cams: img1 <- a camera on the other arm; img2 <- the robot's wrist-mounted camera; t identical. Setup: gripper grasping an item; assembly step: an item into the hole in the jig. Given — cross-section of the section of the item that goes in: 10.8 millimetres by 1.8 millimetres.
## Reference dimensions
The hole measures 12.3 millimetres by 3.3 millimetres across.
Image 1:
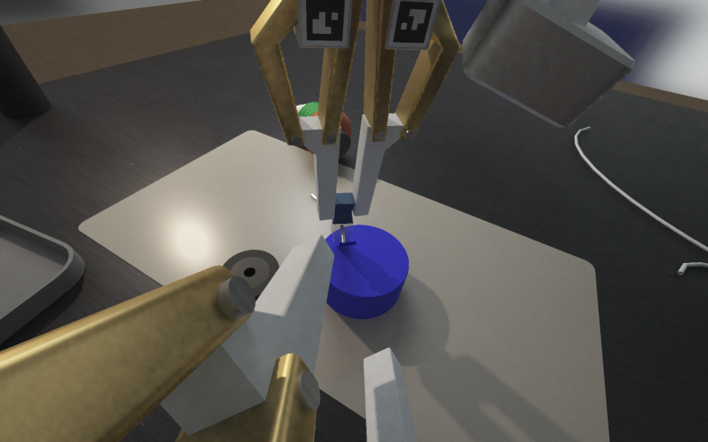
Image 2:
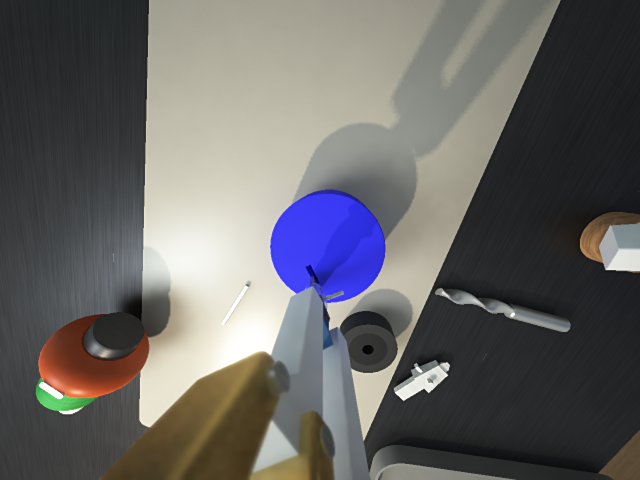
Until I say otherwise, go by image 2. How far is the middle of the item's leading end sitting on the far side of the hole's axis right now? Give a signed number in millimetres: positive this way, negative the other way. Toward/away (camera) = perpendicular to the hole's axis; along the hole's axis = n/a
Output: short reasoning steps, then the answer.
Image 2: tip at [314, 284], hole at [312, 275]
Image 1: tip at [341, 241], hole at [347, 243]
Let g be the gap along the axis, d the offset away from image 2's camera, and s the offset to the right in image 2
s ≈ 2.4 mm
In image 2 it looks 4.9 mm out along the axis: 0.41 g + 0.91 d - 0.02 s = 4.9
In image 1 it looks 1.1 mm out along the axis: 0.65 g + 0.29 d - 0.7 s = 1.1
Solving: g = 2.3 mm, d = 4.4 mm
=> 4.4
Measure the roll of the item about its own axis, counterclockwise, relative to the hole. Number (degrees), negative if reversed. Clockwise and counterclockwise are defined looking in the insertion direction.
-5
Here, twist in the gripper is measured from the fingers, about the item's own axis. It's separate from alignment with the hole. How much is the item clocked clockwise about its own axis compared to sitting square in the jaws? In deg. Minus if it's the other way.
9
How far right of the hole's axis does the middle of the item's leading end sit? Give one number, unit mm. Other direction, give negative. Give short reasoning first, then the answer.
Tip at [314, 284], hole at [312, 275]
Gap along the axis ≈ 2.4 mm
Pushed straight in, it lands at [315, 282]
Its miss has a component of 4.3 px right
Scale that way ≈ 1.77 px/mm
Offset = 4.3 / 1.77 = 2.4 mm
=> 2.4
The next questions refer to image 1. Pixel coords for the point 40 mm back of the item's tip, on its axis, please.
[343, 204]
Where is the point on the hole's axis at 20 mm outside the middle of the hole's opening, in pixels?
[350, 224]
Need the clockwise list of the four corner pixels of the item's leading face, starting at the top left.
[333, 240], [348, 240], [348, 242], [333, 242]
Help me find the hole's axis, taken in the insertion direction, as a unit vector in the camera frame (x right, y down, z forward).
[-0.09, 0.70, 0.71]
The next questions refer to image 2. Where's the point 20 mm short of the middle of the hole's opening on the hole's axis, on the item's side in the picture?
[308, 291]
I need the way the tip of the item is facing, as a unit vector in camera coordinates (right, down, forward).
[-0.06, -0.29, 0.96]
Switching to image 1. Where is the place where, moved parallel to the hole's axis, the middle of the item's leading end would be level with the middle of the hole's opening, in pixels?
[340, 243]
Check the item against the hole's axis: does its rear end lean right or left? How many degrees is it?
Left, 1 degree
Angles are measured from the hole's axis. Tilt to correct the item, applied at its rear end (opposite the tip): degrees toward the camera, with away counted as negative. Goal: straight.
-7°
